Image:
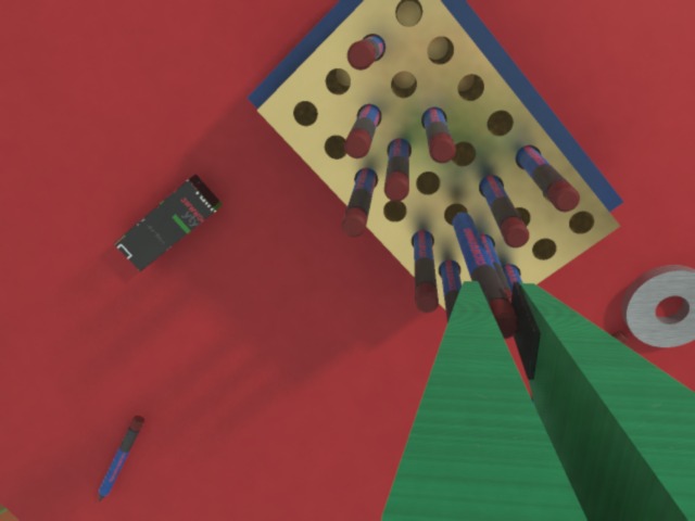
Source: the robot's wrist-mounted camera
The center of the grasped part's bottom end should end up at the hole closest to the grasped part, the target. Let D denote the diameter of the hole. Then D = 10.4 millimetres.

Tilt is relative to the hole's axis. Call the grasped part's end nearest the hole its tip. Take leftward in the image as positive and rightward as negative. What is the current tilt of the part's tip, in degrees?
2°
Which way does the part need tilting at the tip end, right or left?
Right
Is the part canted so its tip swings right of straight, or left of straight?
Left
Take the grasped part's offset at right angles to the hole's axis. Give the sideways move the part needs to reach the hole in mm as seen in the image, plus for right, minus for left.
-1.3 mm
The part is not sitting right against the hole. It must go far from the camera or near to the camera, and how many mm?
Far from the camera, by 2.9 mm.
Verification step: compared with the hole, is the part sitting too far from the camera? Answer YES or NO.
NO
